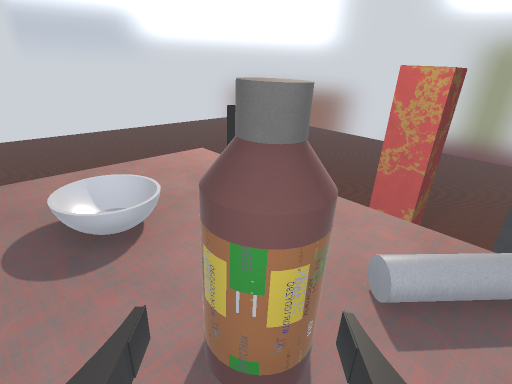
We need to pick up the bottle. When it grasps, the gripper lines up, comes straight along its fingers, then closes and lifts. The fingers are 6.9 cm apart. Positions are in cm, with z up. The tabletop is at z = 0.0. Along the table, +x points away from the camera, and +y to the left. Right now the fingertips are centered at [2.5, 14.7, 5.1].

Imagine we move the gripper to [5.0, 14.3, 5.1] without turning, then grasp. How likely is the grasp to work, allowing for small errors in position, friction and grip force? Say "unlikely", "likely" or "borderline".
borderline
